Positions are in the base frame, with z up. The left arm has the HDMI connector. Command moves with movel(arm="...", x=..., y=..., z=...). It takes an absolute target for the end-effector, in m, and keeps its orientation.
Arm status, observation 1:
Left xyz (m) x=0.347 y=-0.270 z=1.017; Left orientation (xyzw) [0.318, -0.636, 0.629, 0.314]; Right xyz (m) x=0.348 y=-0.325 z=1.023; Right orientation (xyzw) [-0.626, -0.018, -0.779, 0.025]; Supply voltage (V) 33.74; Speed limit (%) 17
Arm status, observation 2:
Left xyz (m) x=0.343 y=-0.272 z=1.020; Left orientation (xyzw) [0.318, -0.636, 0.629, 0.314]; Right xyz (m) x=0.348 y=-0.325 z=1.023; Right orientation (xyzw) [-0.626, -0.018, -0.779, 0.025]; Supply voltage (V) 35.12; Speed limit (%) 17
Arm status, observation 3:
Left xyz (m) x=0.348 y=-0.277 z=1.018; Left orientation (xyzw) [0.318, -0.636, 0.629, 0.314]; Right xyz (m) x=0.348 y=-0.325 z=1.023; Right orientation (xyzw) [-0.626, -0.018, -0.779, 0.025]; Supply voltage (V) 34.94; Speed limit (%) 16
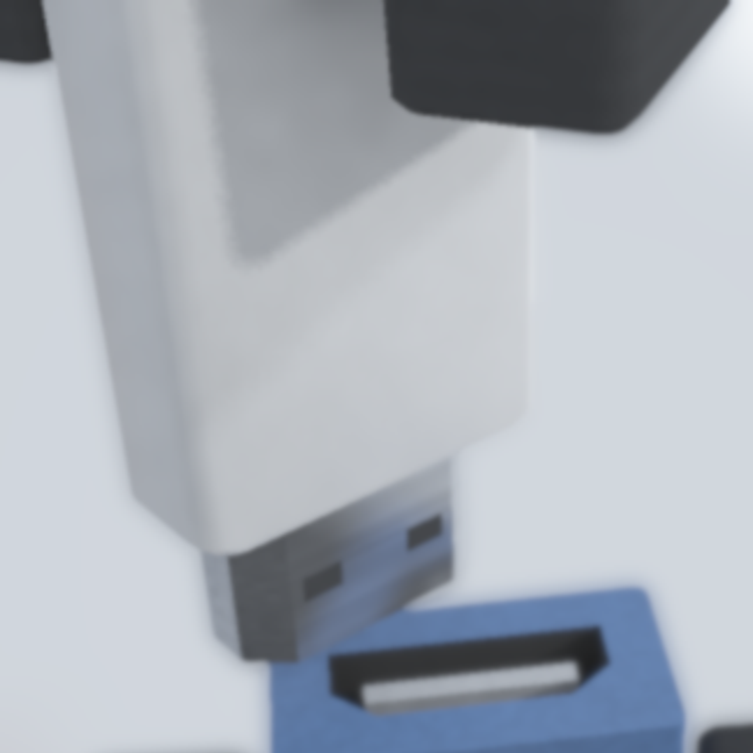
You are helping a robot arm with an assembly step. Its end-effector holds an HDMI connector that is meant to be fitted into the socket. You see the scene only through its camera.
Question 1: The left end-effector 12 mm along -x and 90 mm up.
movel(arm="left", x=0.336, y=-0.277, z=1.108)

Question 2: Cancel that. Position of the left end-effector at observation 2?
x=0.343 y=-0.272 z=1.020
